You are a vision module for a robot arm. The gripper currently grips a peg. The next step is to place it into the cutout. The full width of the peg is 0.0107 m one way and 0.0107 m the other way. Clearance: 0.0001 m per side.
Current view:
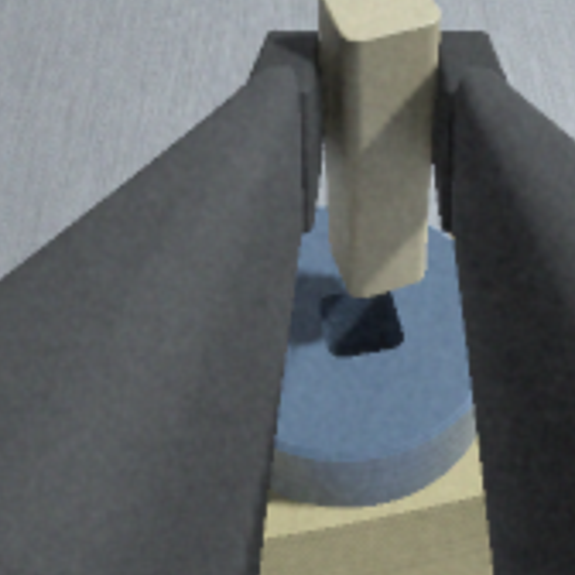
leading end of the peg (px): (377,260)
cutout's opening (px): (360,321)
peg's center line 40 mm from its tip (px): (377,30)
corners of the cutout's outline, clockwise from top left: (315,297), (389,284), (407,346), (330,360)
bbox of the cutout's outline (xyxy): [315, 284, 407, 360]
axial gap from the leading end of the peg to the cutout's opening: 13.0 mm
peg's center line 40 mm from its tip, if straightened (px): (377,30)
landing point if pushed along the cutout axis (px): (376,314)
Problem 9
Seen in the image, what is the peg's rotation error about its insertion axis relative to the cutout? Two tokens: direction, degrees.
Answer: anticlockwise 8
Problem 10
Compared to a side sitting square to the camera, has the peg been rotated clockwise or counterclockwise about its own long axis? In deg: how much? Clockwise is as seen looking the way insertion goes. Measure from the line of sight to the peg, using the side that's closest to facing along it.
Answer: counterclockwise, 21°
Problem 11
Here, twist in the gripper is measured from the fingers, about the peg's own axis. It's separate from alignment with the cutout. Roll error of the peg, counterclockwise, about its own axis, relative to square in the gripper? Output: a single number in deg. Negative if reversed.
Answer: 21
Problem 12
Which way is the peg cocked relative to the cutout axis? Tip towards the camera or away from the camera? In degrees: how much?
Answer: 0°
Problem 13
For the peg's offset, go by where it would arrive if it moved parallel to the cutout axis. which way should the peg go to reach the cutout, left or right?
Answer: left
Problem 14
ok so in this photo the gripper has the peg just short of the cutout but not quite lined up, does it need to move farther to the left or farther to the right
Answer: farther to the left
